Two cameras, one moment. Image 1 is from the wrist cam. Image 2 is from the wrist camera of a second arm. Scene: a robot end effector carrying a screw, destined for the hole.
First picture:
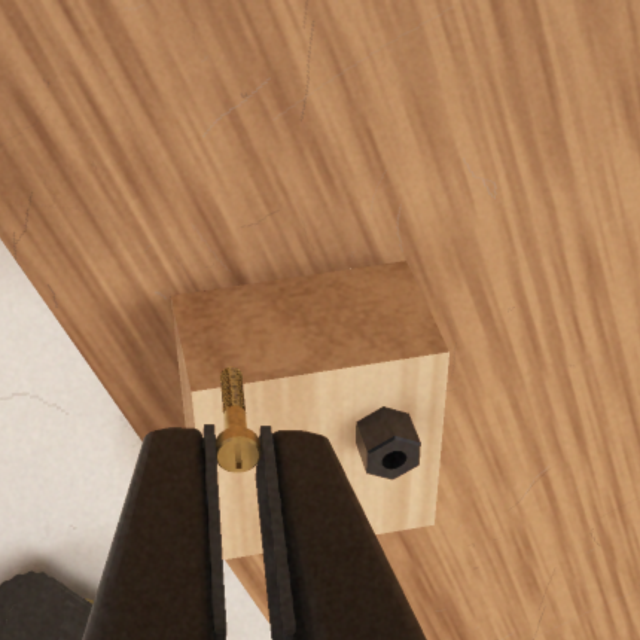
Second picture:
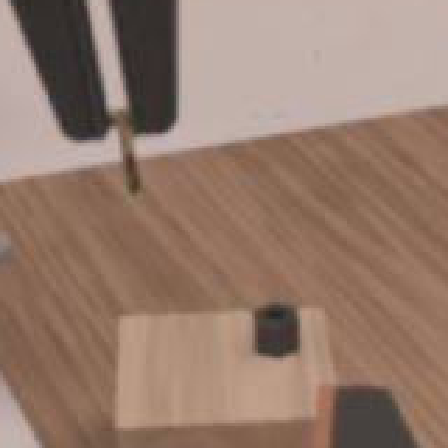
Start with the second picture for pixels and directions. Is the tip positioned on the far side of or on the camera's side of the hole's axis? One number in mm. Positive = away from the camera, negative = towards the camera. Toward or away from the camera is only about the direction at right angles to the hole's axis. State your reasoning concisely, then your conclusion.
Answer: The second picture: tip at (135,193), hole at (275,314)
The first picture: tip at (231,375), hole at (394,460)
Let g be the gap along the axis, d the offset away from the second picture's camera, and s the offset to the right in the second picture
s ≈ -26.9 mm
In the second picture it looks 25.8 mm out along the axis: 0.87 g + 0.5 d + 0.02 s = 25.8
In the first picture it looks -18.2 mm out along the axis: 0.74 g - 0.64 d + 0.19 s = -18.2
Solving: g = 11.1 mm, d = 33.3 mm
Answer: 33.3
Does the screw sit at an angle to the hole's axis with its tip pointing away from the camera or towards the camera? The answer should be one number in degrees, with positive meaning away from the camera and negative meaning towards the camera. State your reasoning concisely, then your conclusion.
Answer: If it were straight, the screw would be seen about 65° from end-on
It's seen about 72° from end-on
Its tail end leans 72 - 65 = 7° away from the camera, so its tip points towards the camera
Answer: -7
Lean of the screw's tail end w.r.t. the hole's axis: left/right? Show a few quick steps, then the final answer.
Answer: Tip at (135,193)
10 mm back along its center line: (127,147)
If it were straight, that would be at (132,149)
The difference has a component of 5.4 px left
At about 4.94 px/mm, that's 5.4 / 4.94 = 1.1 mm
Its tail end leans asin(1.1 / 10) = 6° that way, so its tip points right
Answer: left
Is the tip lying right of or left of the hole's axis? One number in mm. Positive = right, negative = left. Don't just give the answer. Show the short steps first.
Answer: Tip at (135,193), hole at (275,314)
Gap along the axis ≈ 11.3 mm
Pushed straight in, it lands at (139,241)
Its miss has a component of 132.3 px left
Scale that way ≈ 4.93 px/mm
Offset = 132.3 / 4.93 = 26.8 mm
Answer: -26.8
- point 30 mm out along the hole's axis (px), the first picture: (449,605)
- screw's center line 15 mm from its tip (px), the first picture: (237,443)
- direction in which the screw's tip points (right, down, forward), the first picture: [-0.04, -0.58, 0.81]
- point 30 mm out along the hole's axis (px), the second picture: (272,175)
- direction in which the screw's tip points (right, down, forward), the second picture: [0.09, 0.90, 0.44]
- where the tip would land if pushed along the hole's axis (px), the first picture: (217,323)
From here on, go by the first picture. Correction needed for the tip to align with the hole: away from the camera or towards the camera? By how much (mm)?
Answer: away, 38.5 mm
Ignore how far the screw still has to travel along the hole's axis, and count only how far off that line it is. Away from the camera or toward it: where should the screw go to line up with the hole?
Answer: Away from it
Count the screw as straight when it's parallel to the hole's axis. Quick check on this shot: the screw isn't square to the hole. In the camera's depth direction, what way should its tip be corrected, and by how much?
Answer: Toward the camera, 8°
